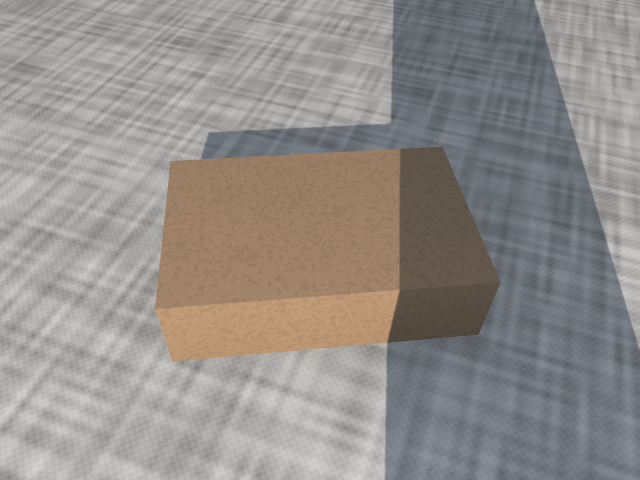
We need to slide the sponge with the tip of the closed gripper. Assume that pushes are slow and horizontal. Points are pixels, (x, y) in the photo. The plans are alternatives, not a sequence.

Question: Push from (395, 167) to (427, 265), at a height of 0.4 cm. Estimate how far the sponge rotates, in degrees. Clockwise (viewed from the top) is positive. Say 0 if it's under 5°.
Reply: 35

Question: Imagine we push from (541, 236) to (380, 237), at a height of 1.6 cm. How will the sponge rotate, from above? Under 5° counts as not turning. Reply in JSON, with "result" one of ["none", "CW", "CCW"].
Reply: {"result": "none"}

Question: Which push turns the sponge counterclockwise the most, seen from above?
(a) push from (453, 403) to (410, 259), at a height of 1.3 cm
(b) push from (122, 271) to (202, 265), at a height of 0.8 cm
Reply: (a)

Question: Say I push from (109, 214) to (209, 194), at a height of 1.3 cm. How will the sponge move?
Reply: It slides, and turns clockwise by about 15° (seen from above).

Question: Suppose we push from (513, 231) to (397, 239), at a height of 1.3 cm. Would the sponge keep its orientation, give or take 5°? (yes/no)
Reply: yes

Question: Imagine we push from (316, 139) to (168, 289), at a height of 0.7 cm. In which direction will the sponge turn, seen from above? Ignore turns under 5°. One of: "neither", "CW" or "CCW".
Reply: CCW

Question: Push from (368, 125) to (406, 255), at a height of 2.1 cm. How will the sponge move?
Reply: It slides, and turns clockwise by about 45° (seen from above).

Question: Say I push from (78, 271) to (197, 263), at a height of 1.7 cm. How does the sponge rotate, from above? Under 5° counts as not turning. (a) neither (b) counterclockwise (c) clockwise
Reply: a

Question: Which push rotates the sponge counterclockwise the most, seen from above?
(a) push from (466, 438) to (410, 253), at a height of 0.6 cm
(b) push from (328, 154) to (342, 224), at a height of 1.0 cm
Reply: (a)
